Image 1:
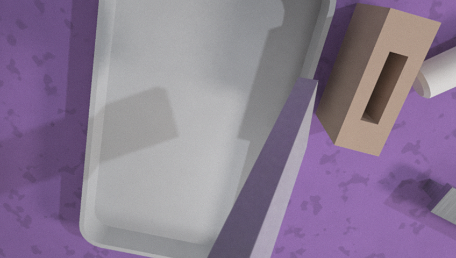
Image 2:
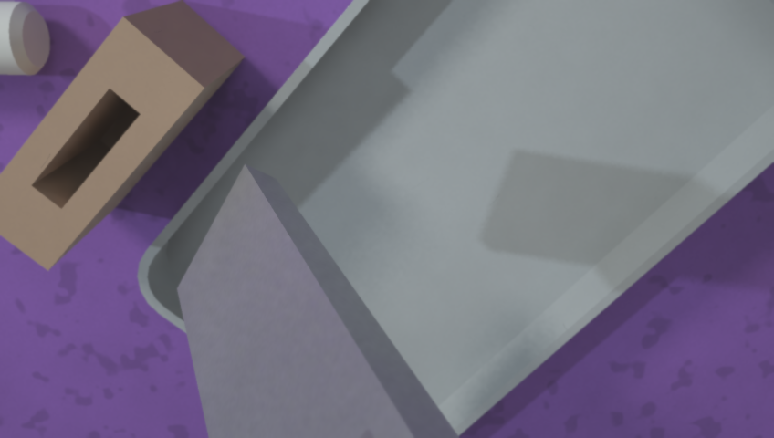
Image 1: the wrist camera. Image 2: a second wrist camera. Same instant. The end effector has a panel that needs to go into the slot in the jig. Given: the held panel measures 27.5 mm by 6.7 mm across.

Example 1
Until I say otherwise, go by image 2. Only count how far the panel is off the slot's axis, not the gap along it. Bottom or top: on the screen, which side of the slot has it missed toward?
bottom

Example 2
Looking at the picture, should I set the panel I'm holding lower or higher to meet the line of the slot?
higher

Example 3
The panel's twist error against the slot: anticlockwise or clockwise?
The twist error is anticlockwise.

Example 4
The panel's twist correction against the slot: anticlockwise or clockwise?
The twist correction is clockwise.

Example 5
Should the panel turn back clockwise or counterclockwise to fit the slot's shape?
clockwise

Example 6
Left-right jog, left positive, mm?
32 mm

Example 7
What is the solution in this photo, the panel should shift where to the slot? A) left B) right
A

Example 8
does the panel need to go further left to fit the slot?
yes

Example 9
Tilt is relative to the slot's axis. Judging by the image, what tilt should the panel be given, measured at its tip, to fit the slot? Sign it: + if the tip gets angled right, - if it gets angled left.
22°

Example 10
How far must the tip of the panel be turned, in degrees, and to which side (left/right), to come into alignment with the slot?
22 degrees, right

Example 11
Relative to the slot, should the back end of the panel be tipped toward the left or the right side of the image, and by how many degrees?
Toward the left side, 22 degrees
